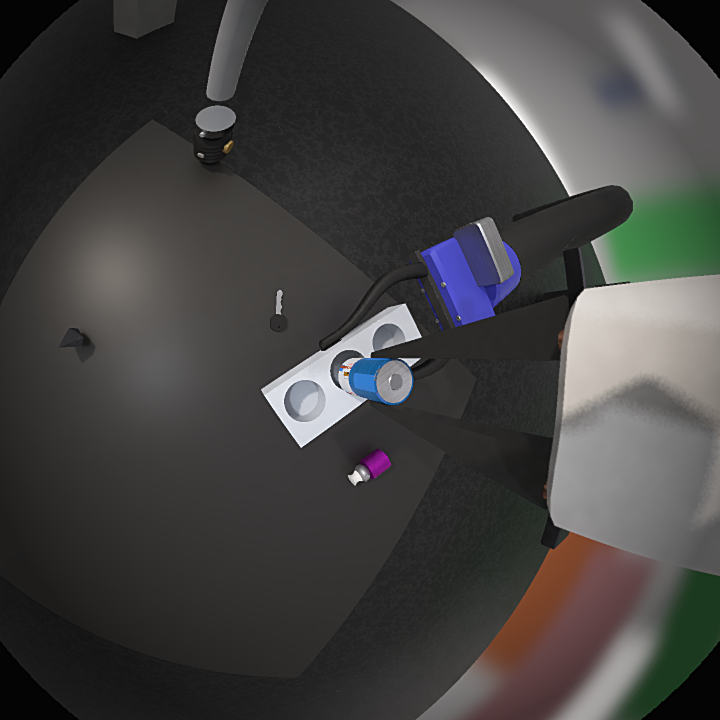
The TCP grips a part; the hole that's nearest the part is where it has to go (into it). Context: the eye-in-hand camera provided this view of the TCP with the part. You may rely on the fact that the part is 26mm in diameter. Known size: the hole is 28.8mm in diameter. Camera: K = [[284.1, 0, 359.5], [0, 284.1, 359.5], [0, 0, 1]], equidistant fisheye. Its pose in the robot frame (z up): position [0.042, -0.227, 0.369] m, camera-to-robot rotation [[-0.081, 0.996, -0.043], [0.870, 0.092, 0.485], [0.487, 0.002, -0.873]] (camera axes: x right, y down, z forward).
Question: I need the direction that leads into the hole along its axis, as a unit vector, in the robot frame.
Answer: [-0.05, 0.08, -1.00]
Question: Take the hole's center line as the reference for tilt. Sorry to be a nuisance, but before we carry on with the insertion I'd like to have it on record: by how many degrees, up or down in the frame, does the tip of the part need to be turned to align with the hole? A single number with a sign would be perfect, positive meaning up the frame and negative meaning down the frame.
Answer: +2°
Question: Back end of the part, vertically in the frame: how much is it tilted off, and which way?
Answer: 2°, up
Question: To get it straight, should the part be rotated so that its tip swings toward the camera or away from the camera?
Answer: Away from the camera
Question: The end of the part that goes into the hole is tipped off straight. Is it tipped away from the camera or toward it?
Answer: toward
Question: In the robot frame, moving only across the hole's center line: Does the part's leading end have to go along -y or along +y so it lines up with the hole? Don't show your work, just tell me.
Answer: -y
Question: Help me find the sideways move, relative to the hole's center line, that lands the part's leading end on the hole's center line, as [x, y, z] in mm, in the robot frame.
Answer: [-3.7, -4.3, -0.2]
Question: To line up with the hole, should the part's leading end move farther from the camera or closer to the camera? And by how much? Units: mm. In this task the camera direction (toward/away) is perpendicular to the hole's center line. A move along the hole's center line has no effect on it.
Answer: closer, 4.8 mm
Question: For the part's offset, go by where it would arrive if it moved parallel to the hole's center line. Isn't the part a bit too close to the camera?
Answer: No
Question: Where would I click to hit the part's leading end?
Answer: (355, 376)
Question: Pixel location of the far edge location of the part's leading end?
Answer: (371, 379)
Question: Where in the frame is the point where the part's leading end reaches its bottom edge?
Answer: (351, 394)
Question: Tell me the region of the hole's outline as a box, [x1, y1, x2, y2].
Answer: [330, 349, 368, 390]
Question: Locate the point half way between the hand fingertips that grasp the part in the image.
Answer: (372, 378)
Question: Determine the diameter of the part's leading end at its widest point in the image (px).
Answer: 37 px
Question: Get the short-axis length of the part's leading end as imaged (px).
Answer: 33 px
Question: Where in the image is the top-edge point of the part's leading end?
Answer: (358, 358)
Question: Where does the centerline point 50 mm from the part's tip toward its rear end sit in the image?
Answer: (395, 381)
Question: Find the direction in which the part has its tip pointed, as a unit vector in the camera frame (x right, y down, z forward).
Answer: [-0.45, -0.01, 0.89]
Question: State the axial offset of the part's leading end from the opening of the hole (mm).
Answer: 0.7 mm
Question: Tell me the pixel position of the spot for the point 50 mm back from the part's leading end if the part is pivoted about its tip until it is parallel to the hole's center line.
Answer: (392, 384)
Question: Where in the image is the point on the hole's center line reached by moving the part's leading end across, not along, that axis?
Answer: (350, 370)
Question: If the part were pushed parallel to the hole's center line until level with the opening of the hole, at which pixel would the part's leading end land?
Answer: (354, 376)
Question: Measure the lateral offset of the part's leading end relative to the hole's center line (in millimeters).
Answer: 5.7 mm
